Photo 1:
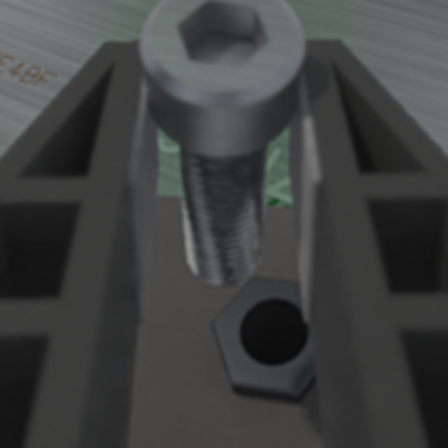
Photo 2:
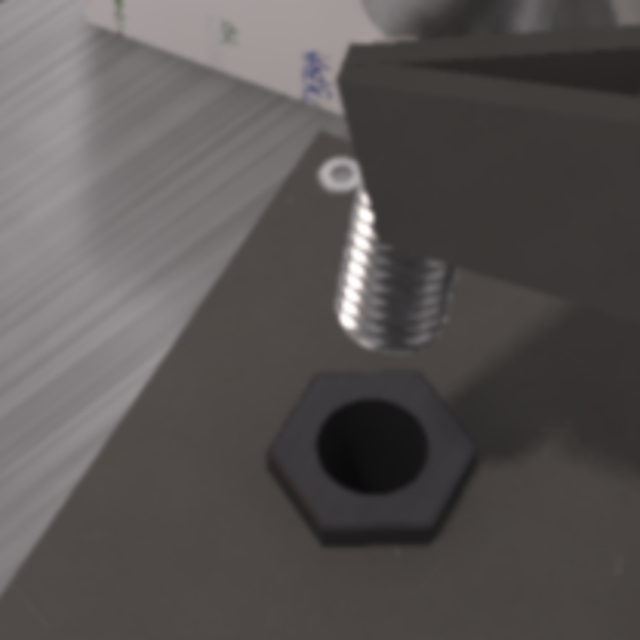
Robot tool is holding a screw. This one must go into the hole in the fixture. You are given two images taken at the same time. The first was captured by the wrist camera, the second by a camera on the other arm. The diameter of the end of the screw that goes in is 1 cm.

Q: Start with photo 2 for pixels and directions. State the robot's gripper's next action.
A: Tilt the screw's rear end 6.5 deg left and 7.4 deg towards the camera, pivoting on its leading end. Shift the screw 1.1 mm left and 3.9 mm away from the camera. Then guide it straight in.
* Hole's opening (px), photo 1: (274, 331)
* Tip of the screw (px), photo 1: (224, 253)
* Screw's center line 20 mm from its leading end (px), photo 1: (223, 174)
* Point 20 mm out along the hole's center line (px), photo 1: (257, 264)
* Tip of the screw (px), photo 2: (390, 315)
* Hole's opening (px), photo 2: (372, 446)
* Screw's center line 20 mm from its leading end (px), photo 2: (424, 151)
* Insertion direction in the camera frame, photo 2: [0.01, 0.71, 0.70]
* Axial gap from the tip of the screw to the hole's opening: 26.8 mm
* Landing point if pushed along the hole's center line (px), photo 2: (382, 482)
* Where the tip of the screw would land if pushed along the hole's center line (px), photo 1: (251, 345)
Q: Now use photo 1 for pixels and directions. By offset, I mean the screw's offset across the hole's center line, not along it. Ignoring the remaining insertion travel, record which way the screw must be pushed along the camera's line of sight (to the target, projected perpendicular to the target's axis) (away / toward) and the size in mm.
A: Away, 1.1 mm
